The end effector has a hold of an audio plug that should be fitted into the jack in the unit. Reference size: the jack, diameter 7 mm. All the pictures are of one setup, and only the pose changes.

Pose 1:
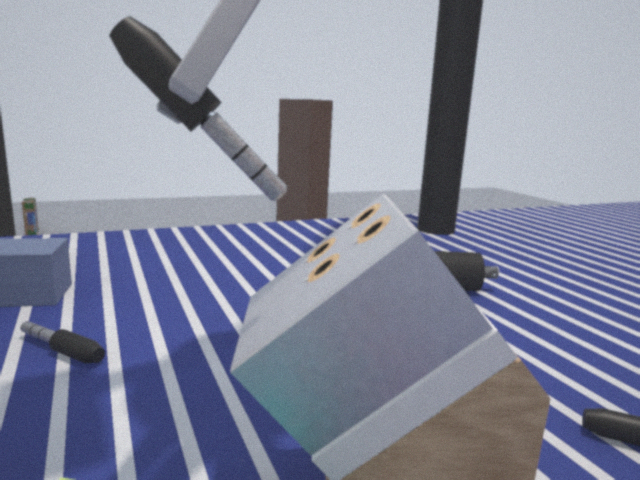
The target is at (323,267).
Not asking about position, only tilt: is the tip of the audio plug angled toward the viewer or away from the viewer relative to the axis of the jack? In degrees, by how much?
away, 3°

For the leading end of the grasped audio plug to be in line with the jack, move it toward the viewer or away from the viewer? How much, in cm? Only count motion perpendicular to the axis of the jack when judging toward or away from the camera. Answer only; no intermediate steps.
toward, 0.19 cm

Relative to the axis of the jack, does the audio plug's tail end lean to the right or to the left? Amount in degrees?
left, 4°
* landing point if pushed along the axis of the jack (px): (332,257)

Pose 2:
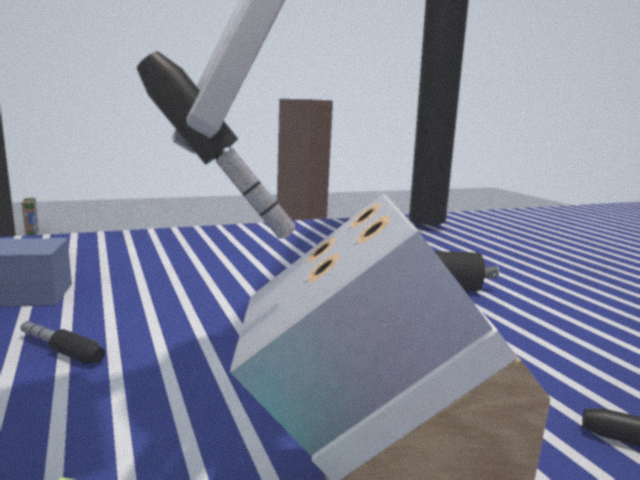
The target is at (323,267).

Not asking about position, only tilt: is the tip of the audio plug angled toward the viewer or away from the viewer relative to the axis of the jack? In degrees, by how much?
toward, 3°

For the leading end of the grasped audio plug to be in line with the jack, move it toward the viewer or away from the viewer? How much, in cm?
away, 0.05 cm

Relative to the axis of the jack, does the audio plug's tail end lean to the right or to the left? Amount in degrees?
right, 1°
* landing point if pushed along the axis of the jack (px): (320,271)

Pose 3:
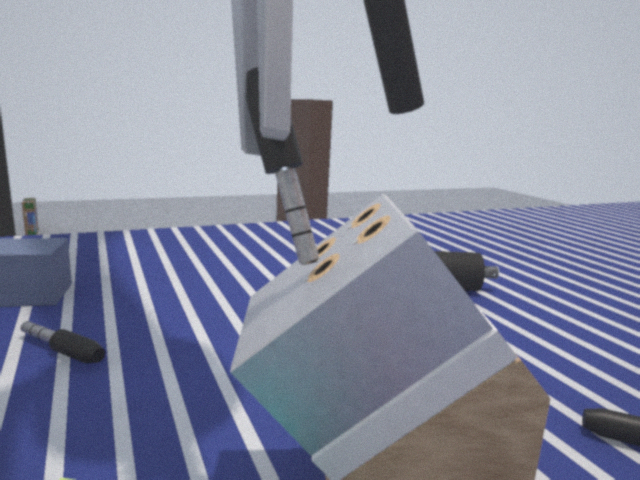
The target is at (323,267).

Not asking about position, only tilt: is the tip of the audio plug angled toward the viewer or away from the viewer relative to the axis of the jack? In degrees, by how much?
toward, 12°

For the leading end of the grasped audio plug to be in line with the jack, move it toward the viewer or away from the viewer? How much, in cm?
toward, 0.30 cm

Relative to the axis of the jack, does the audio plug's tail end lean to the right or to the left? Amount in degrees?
right, 25°
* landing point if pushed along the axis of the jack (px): (315,270)

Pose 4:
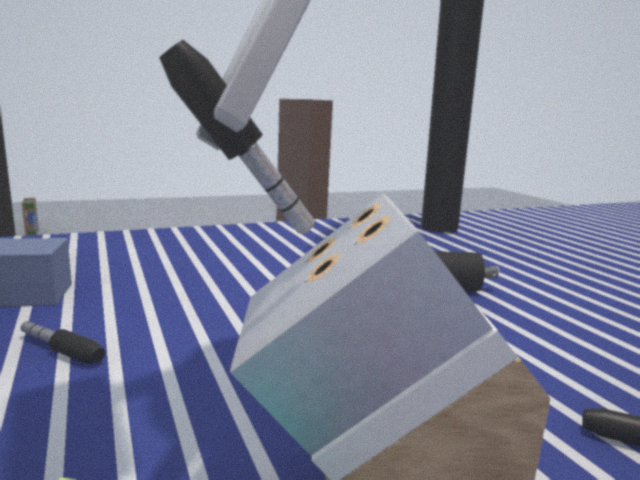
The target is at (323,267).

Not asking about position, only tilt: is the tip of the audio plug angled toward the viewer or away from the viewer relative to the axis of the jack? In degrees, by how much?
away, 9°

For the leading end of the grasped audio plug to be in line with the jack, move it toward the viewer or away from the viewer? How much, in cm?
toward, 0.20 cm

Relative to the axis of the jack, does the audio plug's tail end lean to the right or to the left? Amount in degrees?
right, 2°
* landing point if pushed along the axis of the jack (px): (332,257)

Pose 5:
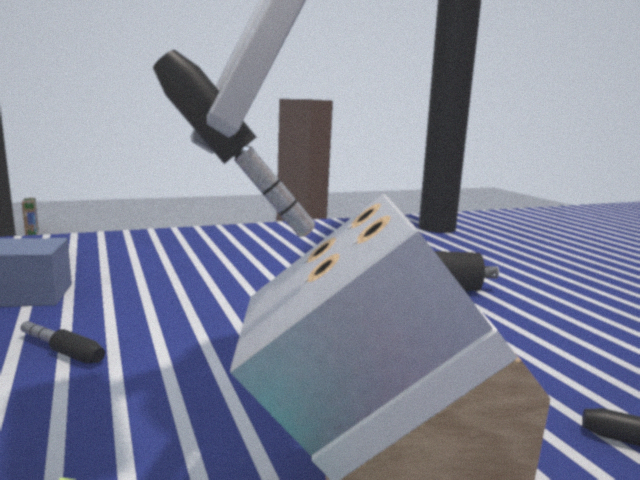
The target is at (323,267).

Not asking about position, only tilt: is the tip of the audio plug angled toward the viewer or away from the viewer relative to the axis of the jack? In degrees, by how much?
0°

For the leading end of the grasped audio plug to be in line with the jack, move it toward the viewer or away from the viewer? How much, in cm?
away, 0.14 cm

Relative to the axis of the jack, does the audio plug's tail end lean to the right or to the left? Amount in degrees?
0°
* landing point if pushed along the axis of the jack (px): (332,261)

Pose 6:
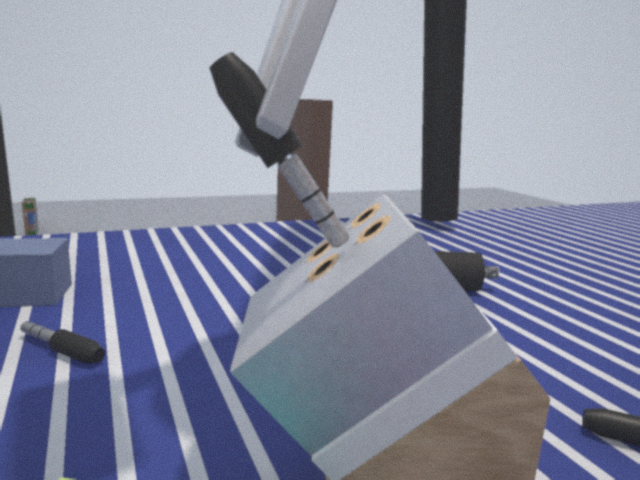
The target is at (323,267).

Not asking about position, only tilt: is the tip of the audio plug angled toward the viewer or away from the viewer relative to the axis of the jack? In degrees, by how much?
toward, 1°

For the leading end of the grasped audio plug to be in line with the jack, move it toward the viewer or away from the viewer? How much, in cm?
away, 0.22 cm

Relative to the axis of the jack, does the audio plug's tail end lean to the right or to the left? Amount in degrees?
right, 6°
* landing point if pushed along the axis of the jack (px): (347,250)

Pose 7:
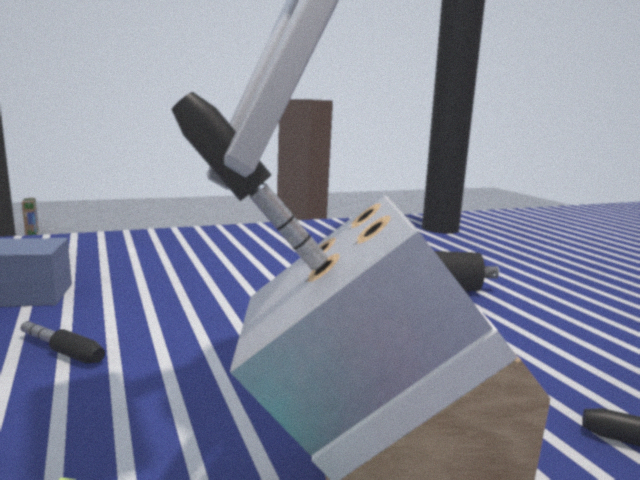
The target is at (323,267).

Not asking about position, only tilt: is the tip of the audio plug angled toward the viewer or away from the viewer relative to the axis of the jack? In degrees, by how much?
0°

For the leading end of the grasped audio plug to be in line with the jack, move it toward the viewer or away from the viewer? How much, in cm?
0.00 cm

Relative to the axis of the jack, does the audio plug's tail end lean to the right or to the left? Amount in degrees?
0°
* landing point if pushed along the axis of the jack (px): (323,267)

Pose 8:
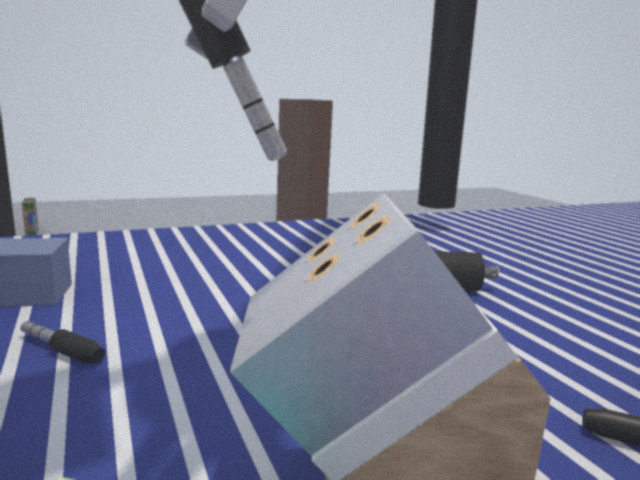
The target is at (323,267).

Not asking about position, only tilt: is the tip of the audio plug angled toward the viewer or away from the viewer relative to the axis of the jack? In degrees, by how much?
away, 4°

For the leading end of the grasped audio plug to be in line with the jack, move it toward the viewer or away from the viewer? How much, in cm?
toward, 0.57 cm

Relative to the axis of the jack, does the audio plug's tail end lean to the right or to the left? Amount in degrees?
right, 14°
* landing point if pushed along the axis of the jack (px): (347,241)
